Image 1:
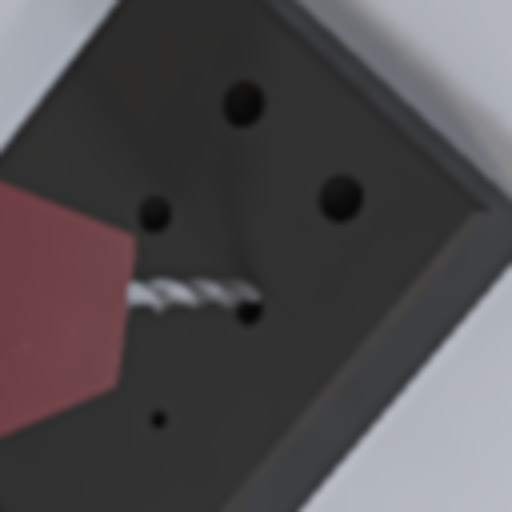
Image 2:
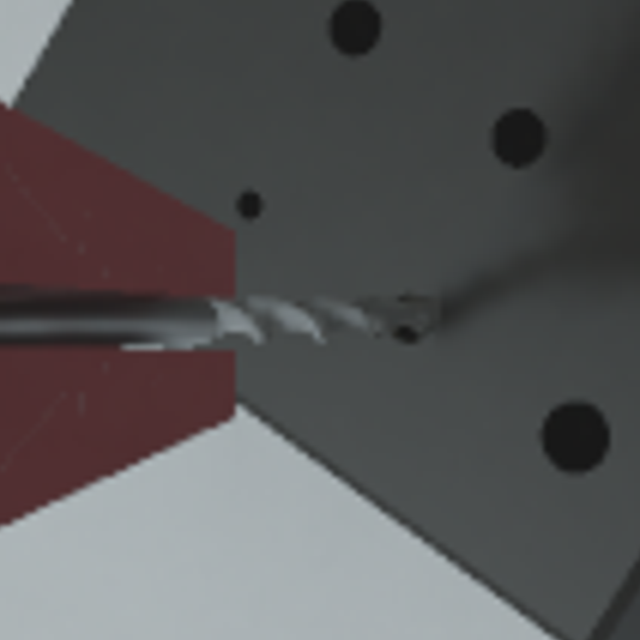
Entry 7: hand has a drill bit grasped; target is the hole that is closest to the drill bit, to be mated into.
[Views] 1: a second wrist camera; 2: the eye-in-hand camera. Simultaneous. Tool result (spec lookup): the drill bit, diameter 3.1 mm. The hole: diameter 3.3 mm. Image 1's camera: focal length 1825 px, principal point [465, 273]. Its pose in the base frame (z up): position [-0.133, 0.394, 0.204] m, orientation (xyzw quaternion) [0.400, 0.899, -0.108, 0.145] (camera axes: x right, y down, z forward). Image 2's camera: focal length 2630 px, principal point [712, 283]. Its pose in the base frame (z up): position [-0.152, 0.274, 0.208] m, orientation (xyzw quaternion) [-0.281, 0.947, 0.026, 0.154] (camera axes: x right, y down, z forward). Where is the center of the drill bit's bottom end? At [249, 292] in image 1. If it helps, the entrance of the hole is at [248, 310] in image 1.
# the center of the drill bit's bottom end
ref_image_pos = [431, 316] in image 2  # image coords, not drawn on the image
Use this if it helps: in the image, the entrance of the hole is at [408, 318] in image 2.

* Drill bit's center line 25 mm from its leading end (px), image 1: [139, 296]
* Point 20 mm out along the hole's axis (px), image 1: [159, 299]
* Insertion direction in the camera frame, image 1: [0.35, 0.08, 0.93]
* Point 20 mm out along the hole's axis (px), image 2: [292, 311]
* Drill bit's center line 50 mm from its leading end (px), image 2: [34, 325]
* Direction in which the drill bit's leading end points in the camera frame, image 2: [0.38, 0.00, 0.92]
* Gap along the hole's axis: 0.3 mm
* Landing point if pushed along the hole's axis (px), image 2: [433, 316]
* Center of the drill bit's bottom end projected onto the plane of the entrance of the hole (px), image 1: [250, 292]

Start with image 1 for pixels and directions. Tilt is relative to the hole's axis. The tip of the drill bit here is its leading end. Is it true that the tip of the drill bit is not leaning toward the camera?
Yes

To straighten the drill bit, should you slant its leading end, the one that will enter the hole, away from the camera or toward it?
toward

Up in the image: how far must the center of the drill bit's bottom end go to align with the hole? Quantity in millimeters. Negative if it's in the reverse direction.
-2.0
